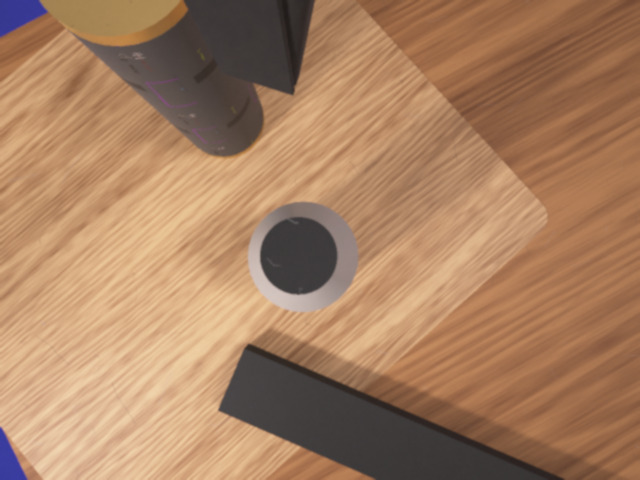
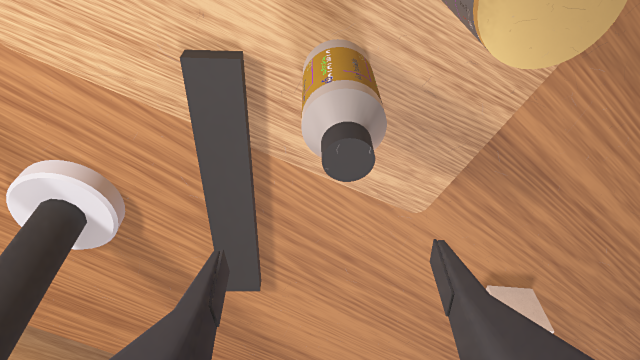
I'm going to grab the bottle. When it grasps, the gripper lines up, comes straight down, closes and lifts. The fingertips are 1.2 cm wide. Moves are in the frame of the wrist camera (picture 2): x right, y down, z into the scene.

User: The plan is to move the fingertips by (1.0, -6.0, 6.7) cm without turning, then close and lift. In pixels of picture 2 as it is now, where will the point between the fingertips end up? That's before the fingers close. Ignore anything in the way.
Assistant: (344, 118)

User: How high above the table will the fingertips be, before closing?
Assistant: 9.4 cm

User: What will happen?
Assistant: A finger catches its edge, and pushes it aside.

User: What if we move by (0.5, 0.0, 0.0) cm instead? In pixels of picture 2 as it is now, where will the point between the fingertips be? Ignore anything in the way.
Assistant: (342, 255)
